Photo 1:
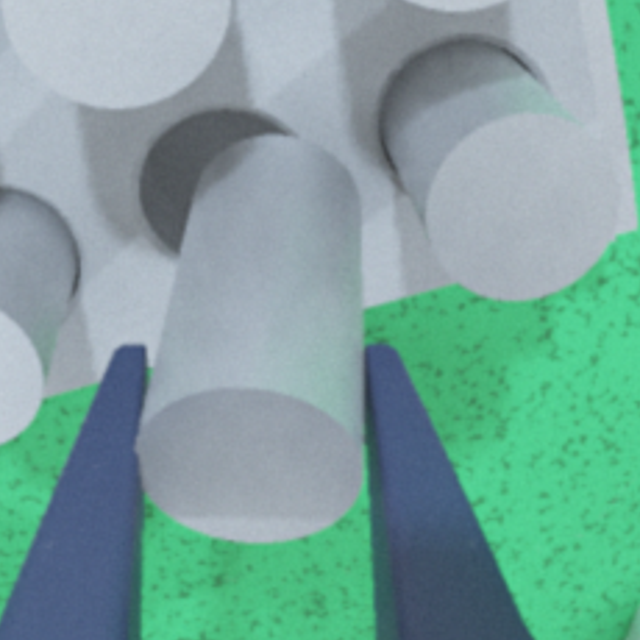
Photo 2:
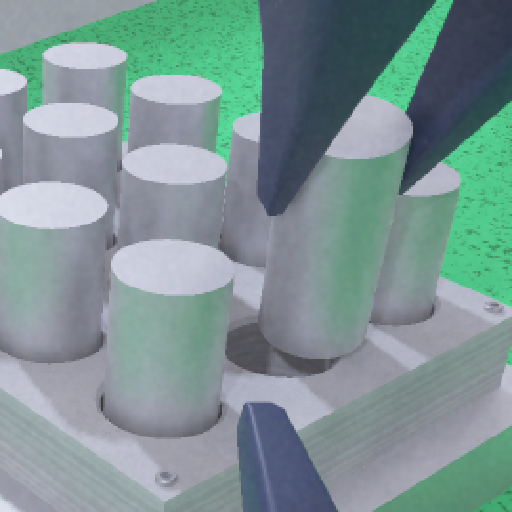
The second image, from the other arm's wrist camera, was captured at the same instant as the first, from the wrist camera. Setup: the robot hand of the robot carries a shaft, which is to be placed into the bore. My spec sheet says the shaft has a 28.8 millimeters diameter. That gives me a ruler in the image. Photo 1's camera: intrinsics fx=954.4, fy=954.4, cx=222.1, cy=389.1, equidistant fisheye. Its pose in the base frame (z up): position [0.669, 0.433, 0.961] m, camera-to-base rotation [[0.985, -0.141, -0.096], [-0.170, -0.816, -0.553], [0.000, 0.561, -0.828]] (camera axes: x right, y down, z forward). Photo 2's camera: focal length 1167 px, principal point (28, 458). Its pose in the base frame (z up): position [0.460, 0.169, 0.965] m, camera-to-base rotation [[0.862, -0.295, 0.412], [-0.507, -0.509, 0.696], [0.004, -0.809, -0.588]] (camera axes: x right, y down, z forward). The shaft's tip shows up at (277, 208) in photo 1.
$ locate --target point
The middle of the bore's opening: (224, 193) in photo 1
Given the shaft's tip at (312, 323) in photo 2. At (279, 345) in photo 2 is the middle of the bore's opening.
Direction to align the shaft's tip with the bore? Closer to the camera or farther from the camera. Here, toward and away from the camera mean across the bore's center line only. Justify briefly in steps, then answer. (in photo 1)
Photo 1: tip at (277, 208), bore at (224, 193)
Photo 2: tip at (312, 323), bore at (279, 345)
Let g be the gap along the axis, d the offset away from photo 1's camera, and s the offset to the right in photo 1
s ≈ 9.0 mm
In photo 1 it looks 2.6 mm out along the axis: 0.38 g + 0.92 d - 0.06 s = 2.6
In photo 2 it looks 6.8 mm out along the axis: 0.87 g - 0.38 d + 0.31 s = 6.8
Solving: g = 5.2 mm, d = 1.3 mm
Answer: Closer
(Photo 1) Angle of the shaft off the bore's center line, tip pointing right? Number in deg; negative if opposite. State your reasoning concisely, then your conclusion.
Tip at (277, 208)
50 mm back along its center line: (254, 413)
If it were straight, that would be at (297, 365)
The difference has a component of 44.8 px left
At about 7.73 px/mm, that's 44.8 / 7.73 = 5.8 mm
Its rear end leans asin(5.8 / 50) = 7° that way, so its tip points right
Answer: 7
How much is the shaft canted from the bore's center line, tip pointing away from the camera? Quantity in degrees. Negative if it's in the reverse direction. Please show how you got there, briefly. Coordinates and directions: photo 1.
If it were straight, the shaft would be seen about 23° from end-on
It's seen about 33° from end-on
Its rear end leans 33 - 23 = 10° farther from the camera, so its tip points closer to the camera
Answer: -10
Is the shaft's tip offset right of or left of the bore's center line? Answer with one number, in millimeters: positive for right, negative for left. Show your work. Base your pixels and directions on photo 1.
Tip at (277, 208), bore at (224, 193)
Gap along the axis ≈ 5.2 mm
Pushed straight in, it lands at (275, 197)
Its miss has a component of 50.9 px right
Scale that way ≈ 5.66 px/mm
Offset = 50.9 / 5.66 = 9.0 mm
Answer: 9.0
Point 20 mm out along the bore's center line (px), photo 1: (224, 241)
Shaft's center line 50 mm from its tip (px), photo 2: (341, 162)
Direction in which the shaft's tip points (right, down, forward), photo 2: [0.04, 0.68, 0.73]
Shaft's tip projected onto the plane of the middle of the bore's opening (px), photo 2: (309, 340)
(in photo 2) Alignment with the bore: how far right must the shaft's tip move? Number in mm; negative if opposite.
-7.7
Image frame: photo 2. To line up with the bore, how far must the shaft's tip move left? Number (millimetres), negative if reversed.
7.7
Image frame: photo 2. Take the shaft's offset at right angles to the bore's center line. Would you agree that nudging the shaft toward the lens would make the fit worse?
No
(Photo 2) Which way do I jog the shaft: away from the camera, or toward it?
toward
